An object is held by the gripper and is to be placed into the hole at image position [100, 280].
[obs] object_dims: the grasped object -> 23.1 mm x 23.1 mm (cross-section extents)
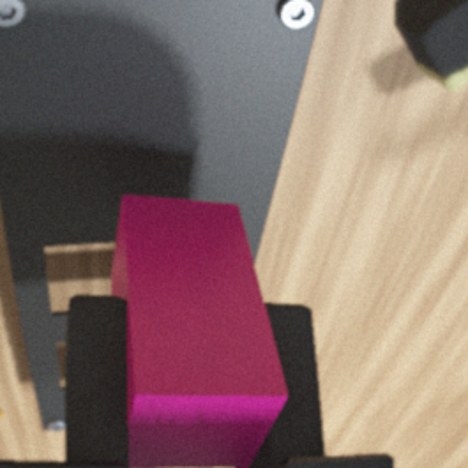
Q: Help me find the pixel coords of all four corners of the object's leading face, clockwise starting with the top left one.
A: [123, 194], [238, 204], [213, 284], [110, 279]

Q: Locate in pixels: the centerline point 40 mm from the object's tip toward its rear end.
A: [194, 404]

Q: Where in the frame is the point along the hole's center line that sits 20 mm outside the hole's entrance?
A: [106, 344]

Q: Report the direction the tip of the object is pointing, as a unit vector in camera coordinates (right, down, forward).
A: [-0.13, -0.76, 0.64]

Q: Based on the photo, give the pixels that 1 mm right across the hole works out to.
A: 3.9

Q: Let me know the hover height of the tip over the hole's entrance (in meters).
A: 0.0144 m

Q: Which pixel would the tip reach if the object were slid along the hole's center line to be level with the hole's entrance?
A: [162, 197]

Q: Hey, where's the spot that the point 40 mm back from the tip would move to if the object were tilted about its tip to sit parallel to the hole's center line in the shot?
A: [206, 411]

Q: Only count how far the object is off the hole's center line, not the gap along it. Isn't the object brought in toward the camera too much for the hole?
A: Yes

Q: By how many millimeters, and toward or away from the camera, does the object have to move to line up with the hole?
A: 25.0 mm away from the camera.

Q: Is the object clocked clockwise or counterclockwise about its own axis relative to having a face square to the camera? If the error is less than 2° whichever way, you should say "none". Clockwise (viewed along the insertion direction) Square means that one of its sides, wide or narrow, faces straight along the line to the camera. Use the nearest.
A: clockwise

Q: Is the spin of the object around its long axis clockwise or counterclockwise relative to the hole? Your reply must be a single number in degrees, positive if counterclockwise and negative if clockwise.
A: -6

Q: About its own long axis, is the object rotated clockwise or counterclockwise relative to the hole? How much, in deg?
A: clockwise, 6°

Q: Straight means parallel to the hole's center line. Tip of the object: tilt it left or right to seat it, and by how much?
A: Left by 3°

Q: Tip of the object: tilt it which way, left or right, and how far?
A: 3° to the left

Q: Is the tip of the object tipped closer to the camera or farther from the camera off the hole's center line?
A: farther

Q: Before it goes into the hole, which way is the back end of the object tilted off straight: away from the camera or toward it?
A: The back end is tilted 4° toward the camera.
